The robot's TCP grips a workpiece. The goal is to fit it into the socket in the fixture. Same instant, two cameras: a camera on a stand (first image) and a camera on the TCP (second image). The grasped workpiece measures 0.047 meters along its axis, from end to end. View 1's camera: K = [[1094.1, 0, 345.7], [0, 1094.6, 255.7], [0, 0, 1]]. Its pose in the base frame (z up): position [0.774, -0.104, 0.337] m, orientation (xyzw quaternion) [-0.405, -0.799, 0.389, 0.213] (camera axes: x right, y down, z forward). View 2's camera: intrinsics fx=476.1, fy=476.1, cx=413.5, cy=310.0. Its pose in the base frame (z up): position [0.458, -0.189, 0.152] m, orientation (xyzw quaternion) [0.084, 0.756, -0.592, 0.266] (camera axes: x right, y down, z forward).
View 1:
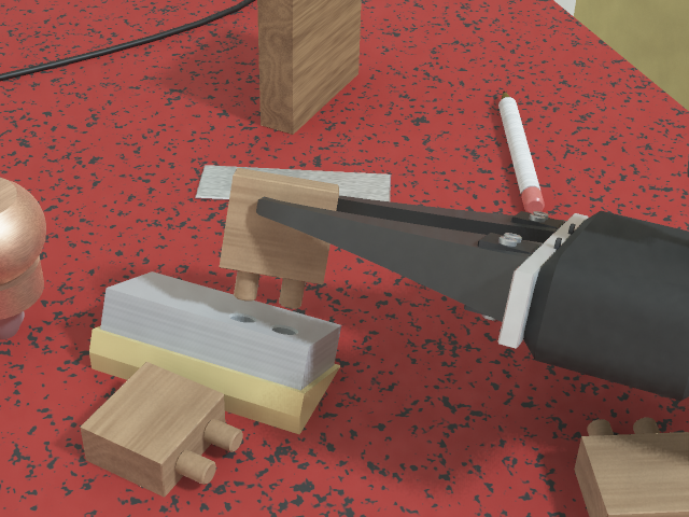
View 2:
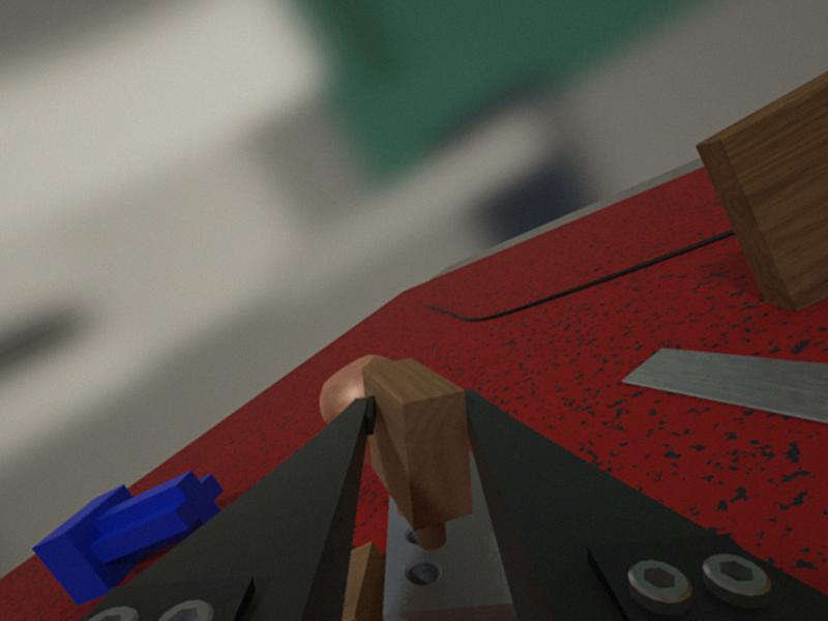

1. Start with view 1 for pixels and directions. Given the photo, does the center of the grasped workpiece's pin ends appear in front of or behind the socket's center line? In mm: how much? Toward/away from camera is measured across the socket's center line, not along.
0.3 mm behind
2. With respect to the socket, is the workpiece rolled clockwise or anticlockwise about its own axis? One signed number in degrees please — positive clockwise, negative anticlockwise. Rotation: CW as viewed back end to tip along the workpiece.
-20
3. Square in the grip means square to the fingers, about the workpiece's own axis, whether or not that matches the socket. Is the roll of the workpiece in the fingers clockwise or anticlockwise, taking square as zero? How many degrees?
20° anticlockwise
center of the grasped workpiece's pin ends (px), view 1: [267, 301]
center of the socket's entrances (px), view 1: [263, 323]
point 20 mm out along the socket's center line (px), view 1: [272, 273]
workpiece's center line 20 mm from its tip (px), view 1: [275, 250]
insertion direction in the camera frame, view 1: [-0.18, 0.96, 0.23]
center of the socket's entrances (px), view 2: [422, 551]
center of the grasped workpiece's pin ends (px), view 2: [420, 525]
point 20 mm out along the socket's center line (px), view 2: [416, 491]
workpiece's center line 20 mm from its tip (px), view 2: [415, 464]
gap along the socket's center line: 8.7 mm
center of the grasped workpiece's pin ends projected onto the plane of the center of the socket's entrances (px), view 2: [423, 551]
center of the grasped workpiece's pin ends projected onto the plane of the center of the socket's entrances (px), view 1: [263, 323]
